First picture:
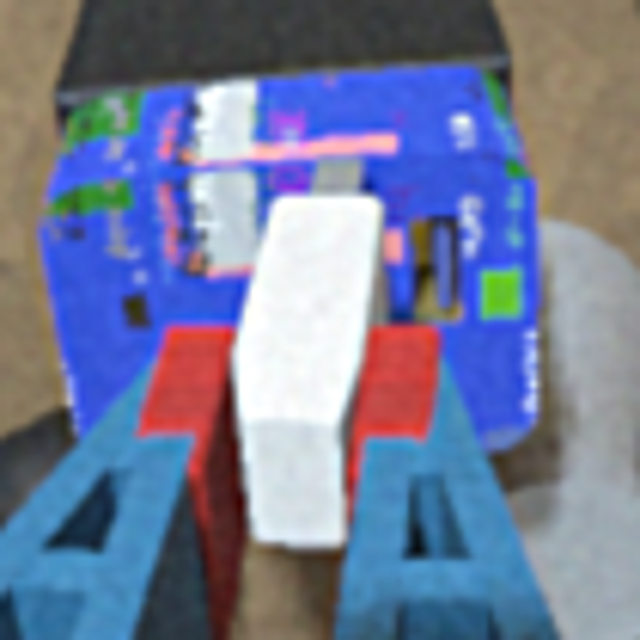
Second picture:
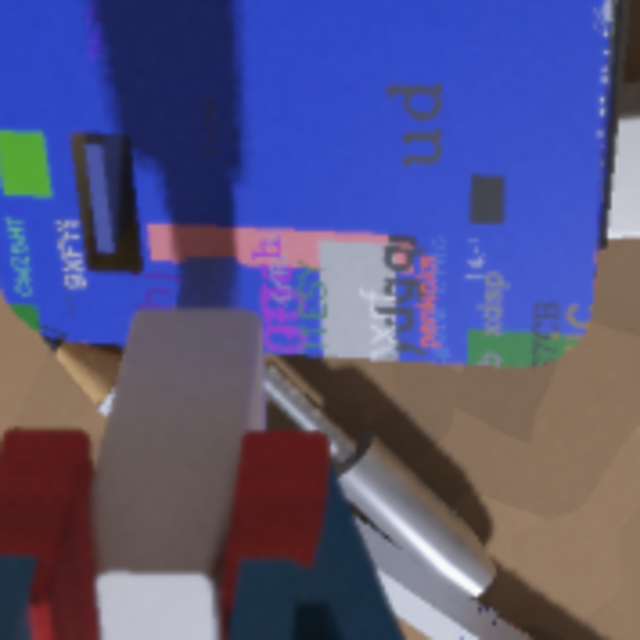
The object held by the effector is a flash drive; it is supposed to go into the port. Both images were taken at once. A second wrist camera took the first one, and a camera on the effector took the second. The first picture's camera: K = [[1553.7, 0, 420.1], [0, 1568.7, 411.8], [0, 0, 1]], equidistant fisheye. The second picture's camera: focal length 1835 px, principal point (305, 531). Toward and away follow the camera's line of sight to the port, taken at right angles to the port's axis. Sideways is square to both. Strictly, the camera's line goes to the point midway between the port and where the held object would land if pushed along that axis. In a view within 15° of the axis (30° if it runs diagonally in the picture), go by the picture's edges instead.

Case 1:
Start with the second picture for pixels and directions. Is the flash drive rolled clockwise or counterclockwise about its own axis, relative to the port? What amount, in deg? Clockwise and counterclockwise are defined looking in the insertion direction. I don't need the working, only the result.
1° clockwise

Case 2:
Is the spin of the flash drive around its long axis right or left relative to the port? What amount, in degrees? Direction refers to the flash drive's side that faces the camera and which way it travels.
1° right

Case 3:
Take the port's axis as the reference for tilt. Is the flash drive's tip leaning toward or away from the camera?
It's leaning away from the camera.

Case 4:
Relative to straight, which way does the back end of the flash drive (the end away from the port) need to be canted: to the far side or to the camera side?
Far side

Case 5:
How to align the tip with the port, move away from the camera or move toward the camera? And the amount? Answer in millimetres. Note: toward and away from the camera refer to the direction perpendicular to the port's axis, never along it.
3.7 mm toward

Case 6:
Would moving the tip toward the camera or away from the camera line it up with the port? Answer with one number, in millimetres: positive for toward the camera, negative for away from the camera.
3.7

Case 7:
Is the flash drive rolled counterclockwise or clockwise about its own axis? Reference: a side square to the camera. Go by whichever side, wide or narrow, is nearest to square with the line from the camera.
counterclockwise

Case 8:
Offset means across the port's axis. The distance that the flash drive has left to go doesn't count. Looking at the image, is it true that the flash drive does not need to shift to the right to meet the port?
Yes

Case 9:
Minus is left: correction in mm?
-12.1 mm

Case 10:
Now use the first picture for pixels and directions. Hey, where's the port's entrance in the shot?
(435, 270)

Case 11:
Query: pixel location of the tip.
(343, 210)

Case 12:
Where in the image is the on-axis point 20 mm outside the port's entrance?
(455, 381)

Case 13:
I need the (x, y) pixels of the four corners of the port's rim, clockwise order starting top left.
(408, 218), (458, 214), (462, 321), (413, 325)

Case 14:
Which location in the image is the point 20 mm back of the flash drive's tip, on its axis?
(323, 322)

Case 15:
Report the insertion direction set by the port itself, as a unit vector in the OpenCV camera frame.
[-0.08, -0.58, 0.81]

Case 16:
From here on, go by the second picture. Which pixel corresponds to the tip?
(215, 320)

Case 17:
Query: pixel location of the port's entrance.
(107, 204)

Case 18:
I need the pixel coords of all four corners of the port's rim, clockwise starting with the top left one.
(68, 131), (130, 133), (144, 274), (86, 271)

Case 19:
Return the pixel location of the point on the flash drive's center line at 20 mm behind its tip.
(192, 455)

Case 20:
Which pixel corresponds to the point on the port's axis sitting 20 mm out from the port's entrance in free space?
(36, 329)

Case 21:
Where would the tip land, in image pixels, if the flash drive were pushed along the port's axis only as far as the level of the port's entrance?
(221, 306)

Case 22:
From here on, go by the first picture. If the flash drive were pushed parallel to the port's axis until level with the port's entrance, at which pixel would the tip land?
(342, 199)
